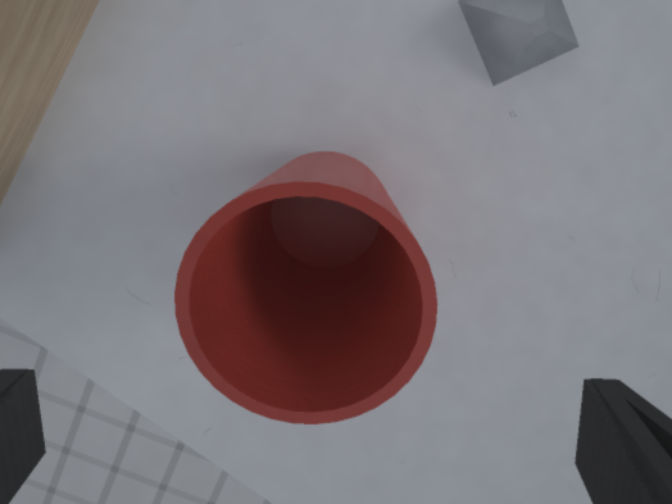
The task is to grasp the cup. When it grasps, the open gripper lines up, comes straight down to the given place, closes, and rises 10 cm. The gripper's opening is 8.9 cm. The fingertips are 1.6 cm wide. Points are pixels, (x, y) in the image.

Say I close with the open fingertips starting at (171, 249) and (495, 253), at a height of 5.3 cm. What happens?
It's held firmly, and lifts cleanly.
